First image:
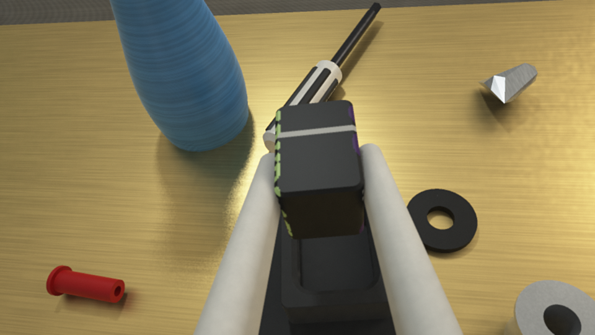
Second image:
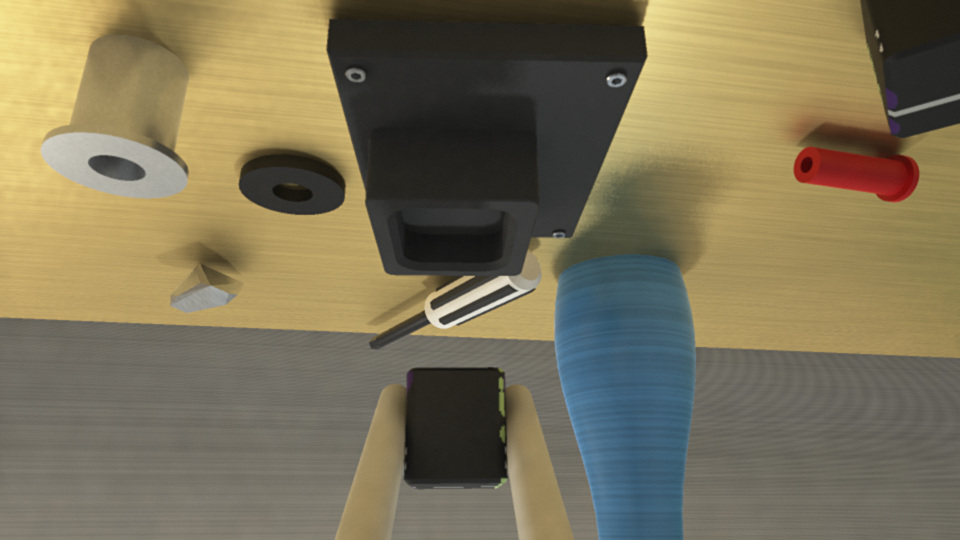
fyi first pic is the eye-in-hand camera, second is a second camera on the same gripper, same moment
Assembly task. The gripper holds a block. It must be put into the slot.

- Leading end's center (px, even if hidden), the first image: (323, 193)
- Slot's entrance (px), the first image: (332, 240)
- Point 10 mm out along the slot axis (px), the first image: (331, 228)
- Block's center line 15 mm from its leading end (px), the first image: (319, 164)
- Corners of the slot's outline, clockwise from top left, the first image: (295, 201), (364, 195), (376, 285), (297, 290)
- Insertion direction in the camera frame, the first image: [0.12, 0.59, 0.80]
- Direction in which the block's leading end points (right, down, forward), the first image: [0.13, 0.59, 0.79]
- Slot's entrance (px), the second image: (453, 243)
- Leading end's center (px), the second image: (456, 380)
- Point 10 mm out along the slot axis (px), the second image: (452, 277)
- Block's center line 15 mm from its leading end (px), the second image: (455, 442)
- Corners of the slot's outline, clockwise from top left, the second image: (392, 211), (512, 212), (501, 269), (404, 268)
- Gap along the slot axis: 37.9 mm
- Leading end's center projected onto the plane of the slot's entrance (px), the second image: (457, 240)
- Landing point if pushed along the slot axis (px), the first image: (330, 245)
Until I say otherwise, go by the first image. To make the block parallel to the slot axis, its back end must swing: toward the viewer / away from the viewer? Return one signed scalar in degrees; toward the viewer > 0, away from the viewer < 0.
0
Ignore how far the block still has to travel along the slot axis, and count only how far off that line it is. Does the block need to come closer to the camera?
No.
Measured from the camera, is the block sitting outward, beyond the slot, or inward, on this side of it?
Inward
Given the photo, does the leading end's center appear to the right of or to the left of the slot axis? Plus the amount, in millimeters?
Left, 1.2 mm
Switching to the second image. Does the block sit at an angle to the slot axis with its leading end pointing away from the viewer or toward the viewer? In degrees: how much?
0 degrees
